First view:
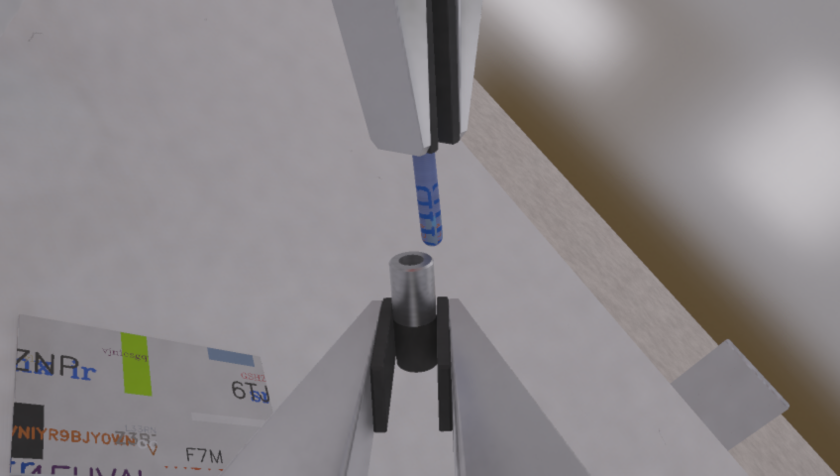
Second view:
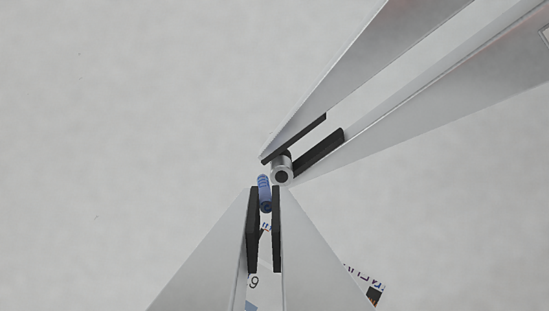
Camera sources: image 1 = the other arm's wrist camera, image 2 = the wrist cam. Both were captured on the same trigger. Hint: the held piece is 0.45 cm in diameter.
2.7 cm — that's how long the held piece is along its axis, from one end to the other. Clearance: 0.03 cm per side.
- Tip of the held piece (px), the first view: (433, 245)
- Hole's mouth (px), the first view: (411, 259)
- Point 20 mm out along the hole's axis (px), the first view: (404, 165)
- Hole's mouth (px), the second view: (281, 176)
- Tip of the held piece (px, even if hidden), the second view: (262, 177)
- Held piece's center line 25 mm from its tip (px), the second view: (266, 204)
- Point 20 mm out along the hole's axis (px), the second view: (282, 197)
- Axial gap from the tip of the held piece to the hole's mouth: 0.5 mm
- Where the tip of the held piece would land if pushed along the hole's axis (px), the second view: (262, 177)
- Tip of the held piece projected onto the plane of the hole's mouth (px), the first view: (433, 247)

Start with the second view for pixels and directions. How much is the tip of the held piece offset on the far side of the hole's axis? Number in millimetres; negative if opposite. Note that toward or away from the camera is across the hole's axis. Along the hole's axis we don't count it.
0.4

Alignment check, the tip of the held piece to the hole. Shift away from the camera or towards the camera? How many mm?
Towards, 0.4 mm

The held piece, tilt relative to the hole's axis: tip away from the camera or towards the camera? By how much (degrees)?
0°

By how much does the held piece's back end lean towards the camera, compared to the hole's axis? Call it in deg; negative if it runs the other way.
0

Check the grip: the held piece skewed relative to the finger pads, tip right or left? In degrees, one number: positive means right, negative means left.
-5

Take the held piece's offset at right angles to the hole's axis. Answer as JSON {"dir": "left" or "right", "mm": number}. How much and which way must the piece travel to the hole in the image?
{"dir": "right", "mm": 7.3}

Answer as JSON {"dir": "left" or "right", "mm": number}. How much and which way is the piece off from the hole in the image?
{"dir": "left", "mm": 7.3}

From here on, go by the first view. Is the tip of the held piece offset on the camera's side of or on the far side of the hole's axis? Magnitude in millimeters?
Far side, 5.6 mm

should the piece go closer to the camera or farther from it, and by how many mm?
closer to the camera, 5.6 mm
